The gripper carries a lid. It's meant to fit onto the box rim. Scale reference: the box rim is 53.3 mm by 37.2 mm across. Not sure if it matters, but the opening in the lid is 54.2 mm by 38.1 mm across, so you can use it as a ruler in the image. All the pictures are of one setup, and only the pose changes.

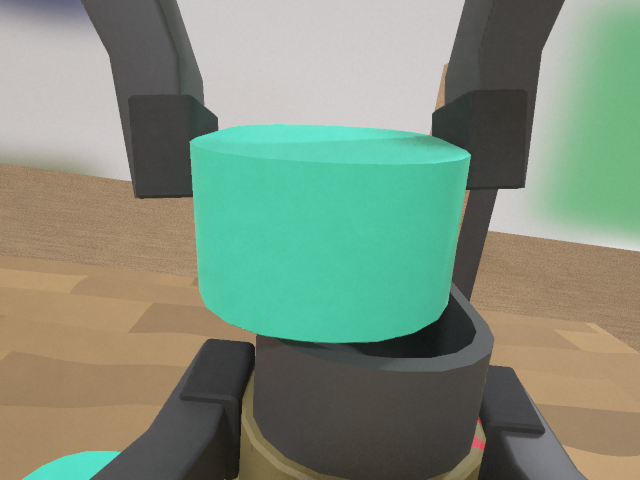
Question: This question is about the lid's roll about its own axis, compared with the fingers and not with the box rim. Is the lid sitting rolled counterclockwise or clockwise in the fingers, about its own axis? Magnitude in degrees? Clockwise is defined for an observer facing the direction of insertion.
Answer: Clockwise, 5.1°

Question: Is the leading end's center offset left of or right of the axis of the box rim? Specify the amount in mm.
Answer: Left, 8.3 mm

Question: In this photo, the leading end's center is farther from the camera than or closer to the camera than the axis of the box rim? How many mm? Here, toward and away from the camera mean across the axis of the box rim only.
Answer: Farther, 3.2 mm

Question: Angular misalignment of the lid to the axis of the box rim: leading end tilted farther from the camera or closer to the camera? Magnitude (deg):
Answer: Farther, 5.1°
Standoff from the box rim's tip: 4.0 mm

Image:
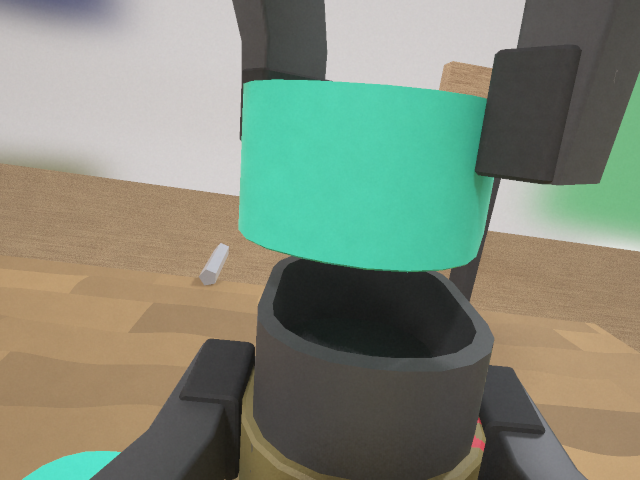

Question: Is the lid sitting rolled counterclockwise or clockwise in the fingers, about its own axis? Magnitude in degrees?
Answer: Counterclockwise, 24.2°

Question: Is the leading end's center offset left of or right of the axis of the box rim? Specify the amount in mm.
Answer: Left, 0.7 mm

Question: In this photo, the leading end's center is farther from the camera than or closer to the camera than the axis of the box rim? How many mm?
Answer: Farther, 7.6 mm

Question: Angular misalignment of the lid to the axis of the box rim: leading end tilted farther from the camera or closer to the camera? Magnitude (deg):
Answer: 0.0°
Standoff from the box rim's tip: 10.6 mm

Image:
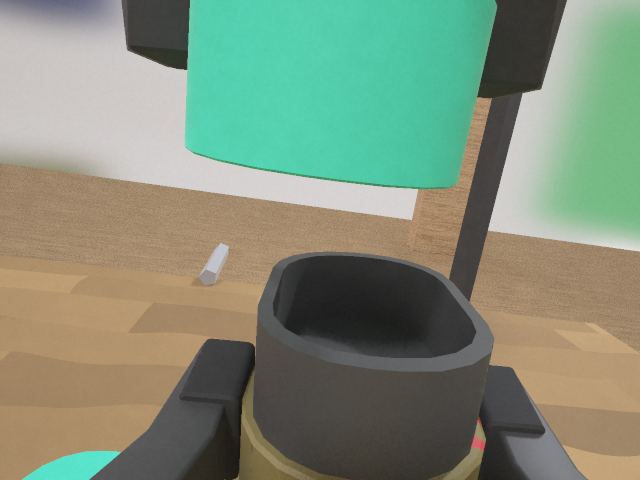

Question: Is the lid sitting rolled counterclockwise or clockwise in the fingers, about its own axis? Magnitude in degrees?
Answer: 0.0°

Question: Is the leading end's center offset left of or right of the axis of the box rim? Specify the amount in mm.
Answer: Left, 10.3 mm

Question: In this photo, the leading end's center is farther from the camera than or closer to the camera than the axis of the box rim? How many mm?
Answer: Farther, 2.0 mm

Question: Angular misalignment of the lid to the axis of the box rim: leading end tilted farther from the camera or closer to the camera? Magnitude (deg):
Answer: Farther, 1.7°
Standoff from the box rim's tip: 23.3 mm
